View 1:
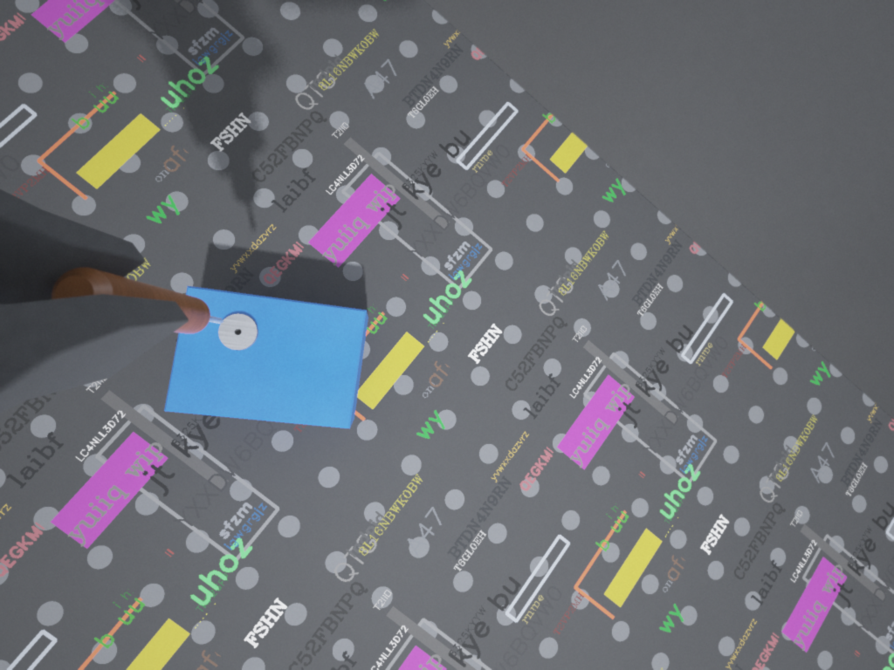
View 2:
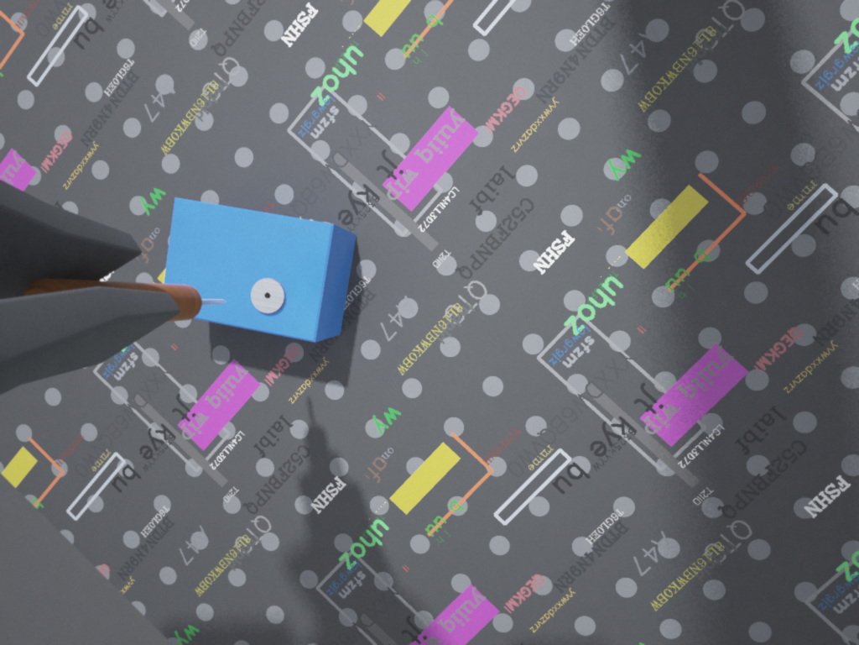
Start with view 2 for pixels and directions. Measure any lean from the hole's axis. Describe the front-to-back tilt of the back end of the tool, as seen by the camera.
Leaning toward the camera
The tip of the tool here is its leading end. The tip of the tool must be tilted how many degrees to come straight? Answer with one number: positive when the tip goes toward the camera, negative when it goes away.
+3°
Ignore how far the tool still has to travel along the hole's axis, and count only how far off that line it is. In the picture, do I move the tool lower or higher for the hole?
Move it higher in the picture.
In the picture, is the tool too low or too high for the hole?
It's too low in the picture.
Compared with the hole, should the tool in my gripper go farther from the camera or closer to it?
It should go closer to the camera.
